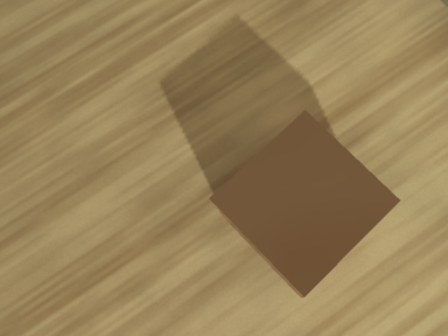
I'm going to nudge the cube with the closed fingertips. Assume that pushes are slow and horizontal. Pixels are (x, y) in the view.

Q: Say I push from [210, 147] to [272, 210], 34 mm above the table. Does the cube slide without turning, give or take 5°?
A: No.
